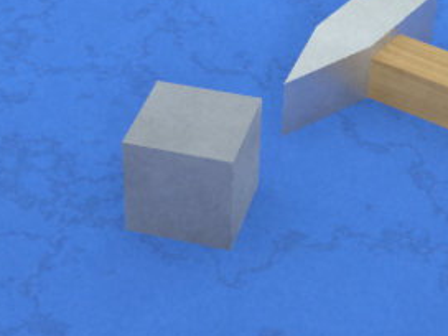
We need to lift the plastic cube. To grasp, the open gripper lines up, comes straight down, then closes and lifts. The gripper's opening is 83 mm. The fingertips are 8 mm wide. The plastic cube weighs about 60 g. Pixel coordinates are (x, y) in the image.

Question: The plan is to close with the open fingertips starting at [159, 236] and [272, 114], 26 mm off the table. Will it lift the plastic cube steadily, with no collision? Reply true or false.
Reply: true
